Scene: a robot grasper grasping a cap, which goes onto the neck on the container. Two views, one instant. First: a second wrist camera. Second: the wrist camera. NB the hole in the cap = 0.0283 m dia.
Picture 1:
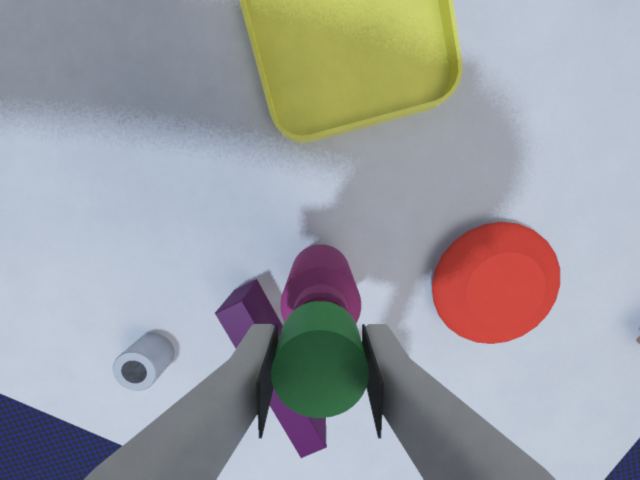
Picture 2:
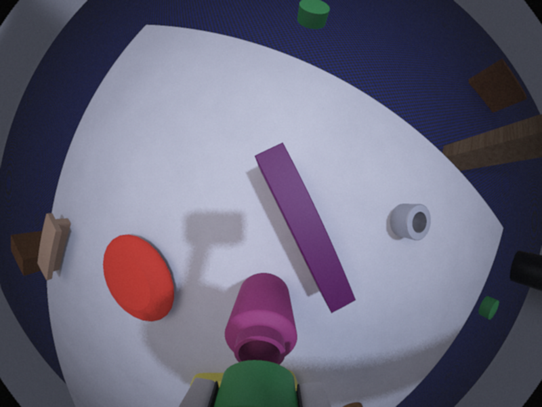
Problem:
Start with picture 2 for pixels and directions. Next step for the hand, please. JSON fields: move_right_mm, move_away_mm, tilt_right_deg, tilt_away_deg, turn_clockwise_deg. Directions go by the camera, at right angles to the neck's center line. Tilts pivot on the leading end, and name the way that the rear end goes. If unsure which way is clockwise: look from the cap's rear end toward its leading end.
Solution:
{"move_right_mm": -0.5, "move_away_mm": -0.7, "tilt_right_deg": 0, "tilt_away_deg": 0, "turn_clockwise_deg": 0}
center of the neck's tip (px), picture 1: (321, 318)
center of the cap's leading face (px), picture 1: (320, 337)
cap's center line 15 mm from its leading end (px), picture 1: (320, 359)
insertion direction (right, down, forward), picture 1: [0.00, -0.18, 0.98]
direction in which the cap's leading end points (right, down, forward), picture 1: [0.00, -0.18, 0.98]
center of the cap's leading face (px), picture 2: (258, 382)
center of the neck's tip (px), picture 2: (259, 355)
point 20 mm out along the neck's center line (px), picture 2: (257, 383)
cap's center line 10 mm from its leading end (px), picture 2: (257, 398)
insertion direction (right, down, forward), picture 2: [0.00, 0.00, 1.00]
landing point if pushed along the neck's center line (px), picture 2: (260, 356)
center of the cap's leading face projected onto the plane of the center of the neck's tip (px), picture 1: (320, 317)
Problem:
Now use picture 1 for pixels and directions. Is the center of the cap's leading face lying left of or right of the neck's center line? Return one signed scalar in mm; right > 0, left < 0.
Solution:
0
